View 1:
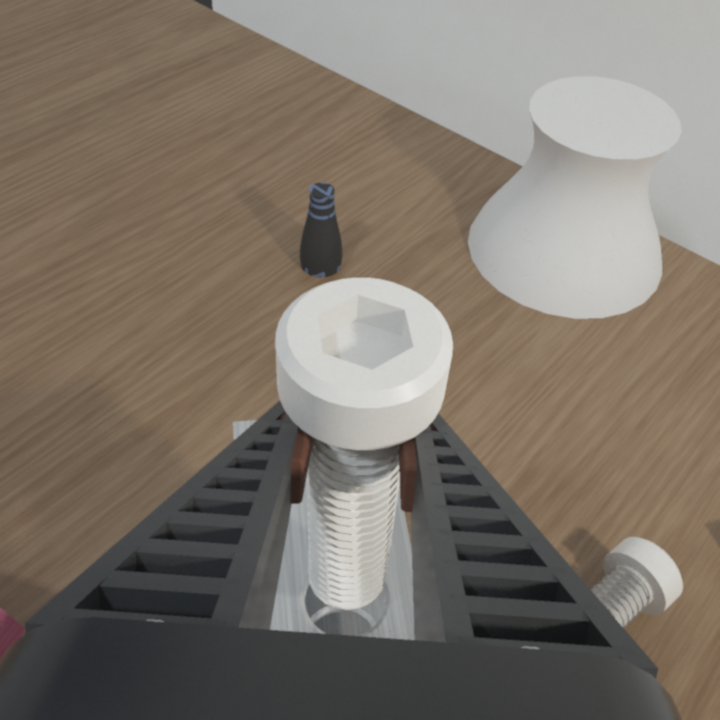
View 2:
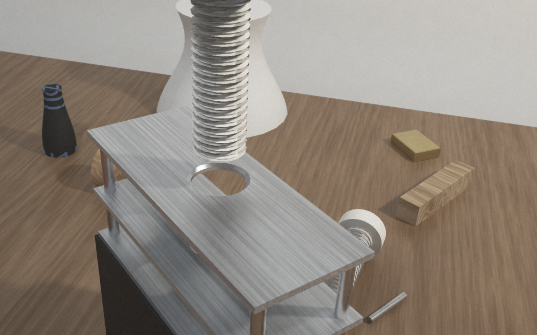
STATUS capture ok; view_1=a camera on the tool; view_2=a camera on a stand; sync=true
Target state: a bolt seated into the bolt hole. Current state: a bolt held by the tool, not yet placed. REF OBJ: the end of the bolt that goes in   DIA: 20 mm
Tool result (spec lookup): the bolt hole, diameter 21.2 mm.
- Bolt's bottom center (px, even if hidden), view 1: (347, 574)
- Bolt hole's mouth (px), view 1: (344, 596)
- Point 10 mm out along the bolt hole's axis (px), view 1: (346, 579)
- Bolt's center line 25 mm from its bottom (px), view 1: (350, 522)
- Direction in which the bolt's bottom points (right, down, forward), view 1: [-0.05, 0.67, 0.74]
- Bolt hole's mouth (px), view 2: (218, 178)
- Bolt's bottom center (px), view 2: (219, 150)
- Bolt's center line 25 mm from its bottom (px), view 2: (219, 87)
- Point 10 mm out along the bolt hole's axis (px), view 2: (219, 155)
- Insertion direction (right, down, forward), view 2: [-0.05, 0.85, 0.52]
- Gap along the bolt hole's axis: 12.3 mm
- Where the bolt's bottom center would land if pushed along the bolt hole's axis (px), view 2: (219, 178)
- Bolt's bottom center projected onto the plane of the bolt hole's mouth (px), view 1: (345, 596)
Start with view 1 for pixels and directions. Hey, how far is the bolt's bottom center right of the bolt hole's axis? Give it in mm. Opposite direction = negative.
+0.2
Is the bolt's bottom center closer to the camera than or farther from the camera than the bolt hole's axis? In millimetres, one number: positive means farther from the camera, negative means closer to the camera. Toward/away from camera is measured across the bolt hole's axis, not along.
+0.1
